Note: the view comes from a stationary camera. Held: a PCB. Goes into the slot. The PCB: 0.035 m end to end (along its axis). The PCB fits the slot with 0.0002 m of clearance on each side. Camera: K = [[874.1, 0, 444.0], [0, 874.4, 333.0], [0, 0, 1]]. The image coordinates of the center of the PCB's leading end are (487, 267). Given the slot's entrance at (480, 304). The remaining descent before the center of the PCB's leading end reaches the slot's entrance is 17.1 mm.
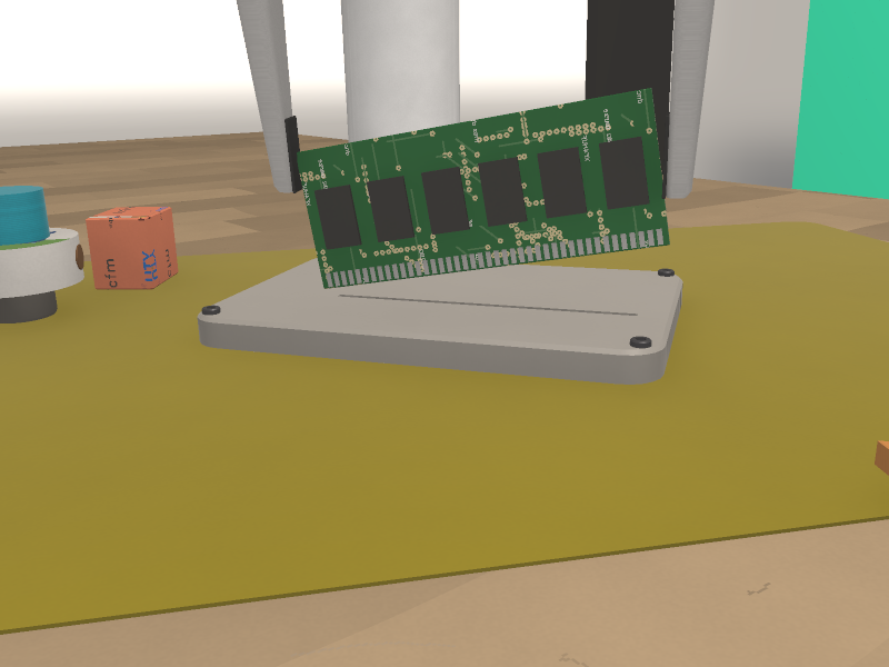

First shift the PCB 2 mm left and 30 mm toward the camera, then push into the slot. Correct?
Not yet. That move goes the wrong way. Swing the PCB's rear end 9° right and 3° toward the camera, pivoting on its leading end. Turn it 3° clockwise, as seen from its rear end. Move the PCB 2 mm left and 30 mm away from the camera. Then slide it straight in.

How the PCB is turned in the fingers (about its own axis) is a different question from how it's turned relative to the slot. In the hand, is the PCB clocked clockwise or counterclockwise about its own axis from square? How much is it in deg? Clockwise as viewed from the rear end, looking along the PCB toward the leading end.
0°
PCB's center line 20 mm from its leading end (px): (473, 185)
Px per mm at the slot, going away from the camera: 0.9
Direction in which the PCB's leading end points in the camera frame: [0.17, 0.96, 0.23]
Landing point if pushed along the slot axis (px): (487, 335)
